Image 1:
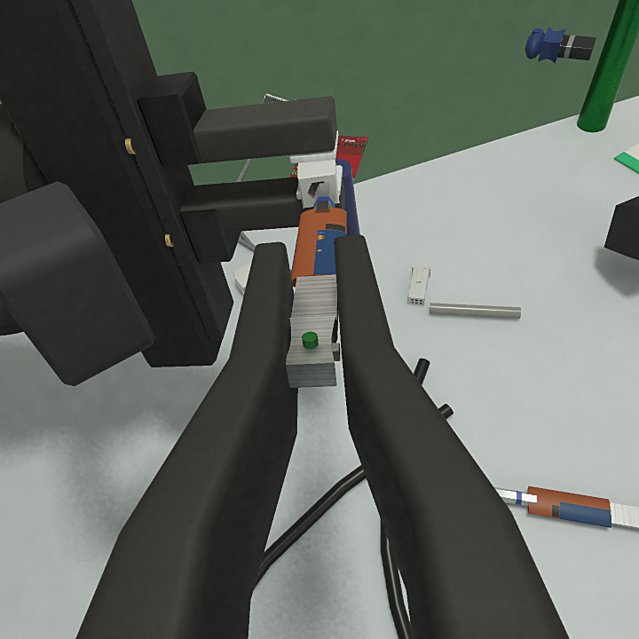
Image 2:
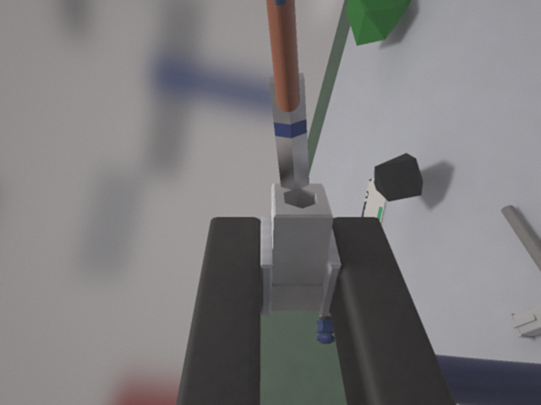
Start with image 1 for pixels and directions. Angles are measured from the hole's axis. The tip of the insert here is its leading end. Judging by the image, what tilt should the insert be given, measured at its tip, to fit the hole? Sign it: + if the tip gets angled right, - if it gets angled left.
-3°

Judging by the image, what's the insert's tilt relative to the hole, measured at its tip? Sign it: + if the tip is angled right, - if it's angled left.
3°

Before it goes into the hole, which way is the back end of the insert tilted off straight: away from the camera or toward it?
The back end is tilted 7° toward the camera.

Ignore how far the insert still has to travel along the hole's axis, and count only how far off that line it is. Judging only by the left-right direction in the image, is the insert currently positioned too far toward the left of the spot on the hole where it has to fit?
No

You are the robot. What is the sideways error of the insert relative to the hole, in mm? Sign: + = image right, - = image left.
+1.9 mm

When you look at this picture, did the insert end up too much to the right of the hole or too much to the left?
right

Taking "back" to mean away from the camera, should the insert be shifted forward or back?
back
